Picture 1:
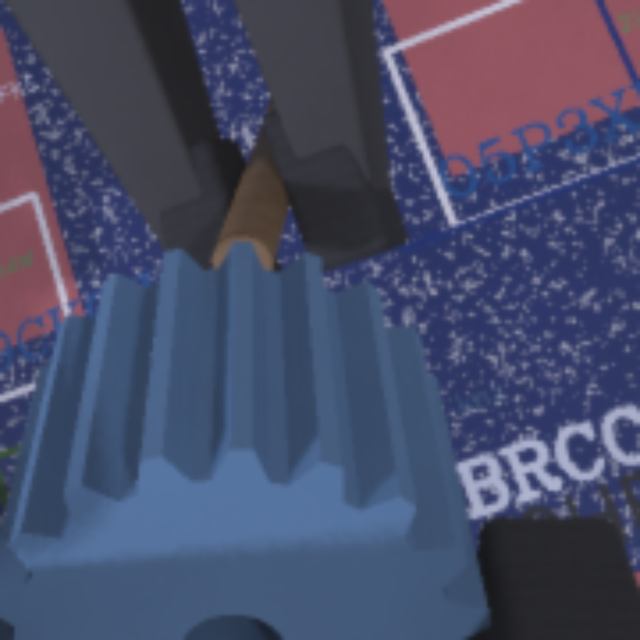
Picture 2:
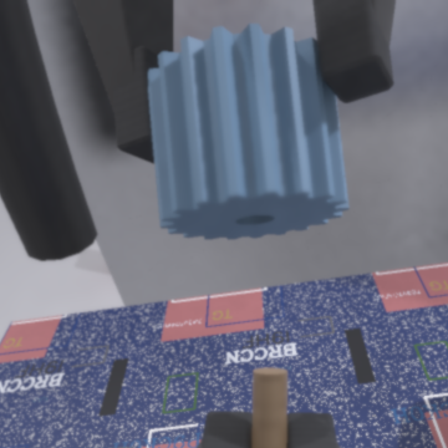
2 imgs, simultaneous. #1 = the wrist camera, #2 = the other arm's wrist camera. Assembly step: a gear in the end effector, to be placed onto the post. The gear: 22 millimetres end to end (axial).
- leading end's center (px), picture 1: (236, 419)
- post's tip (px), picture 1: (242, 263)
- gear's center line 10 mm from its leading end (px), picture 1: (235, 515)
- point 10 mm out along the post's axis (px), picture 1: (223, 322)
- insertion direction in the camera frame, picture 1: [0.18, -0.41, 0.90]
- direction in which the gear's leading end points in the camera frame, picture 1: [0.04, -0.45, 0.89]
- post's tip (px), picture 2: (270, 371)
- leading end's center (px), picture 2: (255, 220)
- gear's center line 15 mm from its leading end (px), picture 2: (245, 124)
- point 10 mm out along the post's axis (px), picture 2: (271, 304)
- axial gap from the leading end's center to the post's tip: 23 mm
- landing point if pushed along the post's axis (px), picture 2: (253, 369)
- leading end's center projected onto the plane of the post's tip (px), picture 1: (277, 267)
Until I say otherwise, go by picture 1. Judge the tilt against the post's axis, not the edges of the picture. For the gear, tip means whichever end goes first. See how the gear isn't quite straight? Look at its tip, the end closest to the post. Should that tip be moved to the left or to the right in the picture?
Right
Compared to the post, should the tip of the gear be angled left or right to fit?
Right.
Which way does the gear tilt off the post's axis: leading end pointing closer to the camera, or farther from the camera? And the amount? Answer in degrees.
0°
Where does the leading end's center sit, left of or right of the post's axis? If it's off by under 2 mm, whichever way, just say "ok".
right
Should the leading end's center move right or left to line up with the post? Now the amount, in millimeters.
3 mm left
